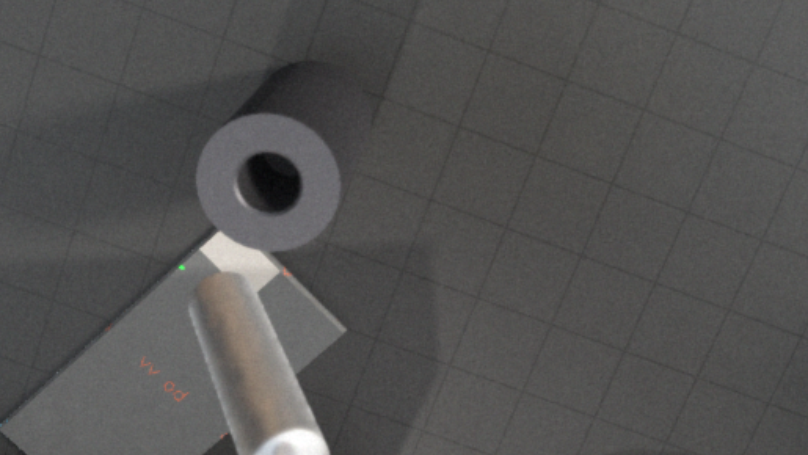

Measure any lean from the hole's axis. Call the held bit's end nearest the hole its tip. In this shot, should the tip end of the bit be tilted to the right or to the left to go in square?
It should be tilted to the right.

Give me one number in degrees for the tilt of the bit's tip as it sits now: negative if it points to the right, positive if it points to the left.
+24°

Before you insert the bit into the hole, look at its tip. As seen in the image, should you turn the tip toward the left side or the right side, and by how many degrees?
The right side, 24 degrees

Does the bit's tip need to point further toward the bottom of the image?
Yes

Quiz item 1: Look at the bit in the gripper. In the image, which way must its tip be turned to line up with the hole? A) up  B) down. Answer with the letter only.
B

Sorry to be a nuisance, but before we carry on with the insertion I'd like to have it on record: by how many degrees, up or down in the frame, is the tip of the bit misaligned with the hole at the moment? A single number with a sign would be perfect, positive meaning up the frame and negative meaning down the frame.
+8°

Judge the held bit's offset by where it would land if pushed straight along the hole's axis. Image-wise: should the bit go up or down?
Up

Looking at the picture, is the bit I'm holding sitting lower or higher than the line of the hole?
lower
